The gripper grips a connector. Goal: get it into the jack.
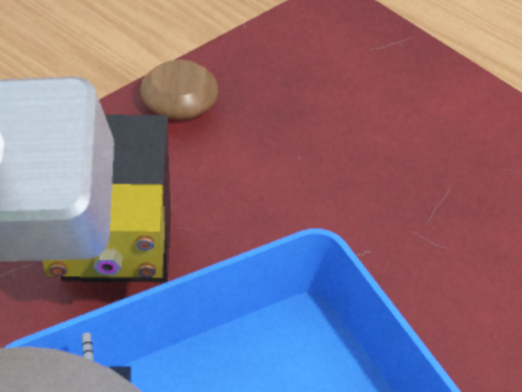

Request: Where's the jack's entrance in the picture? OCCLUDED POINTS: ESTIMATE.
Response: [107, 267]

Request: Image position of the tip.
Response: [86, 334]

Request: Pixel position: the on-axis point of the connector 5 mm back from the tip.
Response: [87, 346]

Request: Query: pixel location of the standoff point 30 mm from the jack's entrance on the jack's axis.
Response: [100, 334]

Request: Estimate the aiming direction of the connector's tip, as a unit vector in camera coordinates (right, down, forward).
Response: [-0.18, -0.74, 0.65]

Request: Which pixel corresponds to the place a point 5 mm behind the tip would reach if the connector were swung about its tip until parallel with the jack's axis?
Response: [84, 346]

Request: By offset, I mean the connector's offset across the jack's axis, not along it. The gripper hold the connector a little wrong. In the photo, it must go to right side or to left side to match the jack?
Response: Right side

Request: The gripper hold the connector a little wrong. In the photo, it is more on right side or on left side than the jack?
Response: Left side

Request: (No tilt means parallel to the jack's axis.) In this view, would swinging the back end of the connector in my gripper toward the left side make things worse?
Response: No

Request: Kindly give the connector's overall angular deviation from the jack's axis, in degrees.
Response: 10.0°
